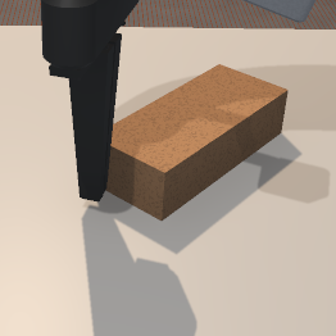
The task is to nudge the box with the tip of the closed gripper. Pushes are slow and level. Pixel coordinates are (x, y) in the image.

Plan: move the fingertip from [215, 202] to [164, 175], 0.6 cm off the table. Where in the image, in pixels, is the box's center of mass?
[193, 134]

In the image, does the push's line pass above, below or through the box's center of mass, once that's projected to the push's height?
Below it

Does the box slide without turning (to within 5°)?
No.
